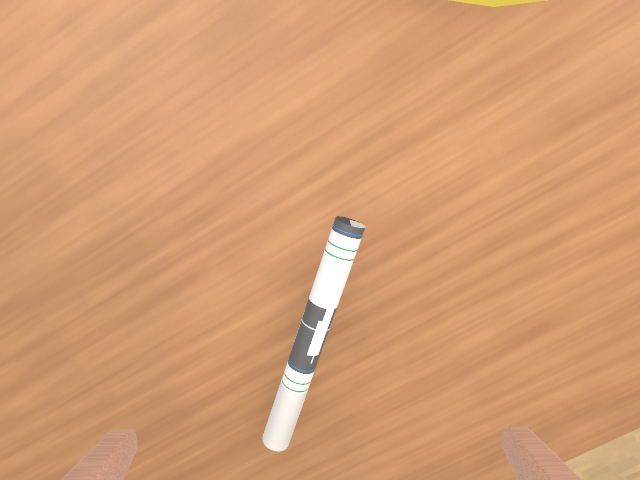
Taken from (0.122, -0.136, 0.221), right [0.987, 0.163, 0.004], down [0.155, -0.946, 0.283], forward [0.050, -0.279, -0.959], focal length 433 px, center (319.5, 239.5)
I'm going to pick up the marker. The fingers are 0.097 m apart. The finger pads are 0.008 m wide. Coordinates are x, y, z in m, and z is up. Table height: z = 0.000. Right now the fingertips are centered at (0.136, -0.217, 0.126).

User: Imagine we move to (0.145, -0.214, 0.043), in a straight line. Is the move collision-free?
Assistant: Yes.
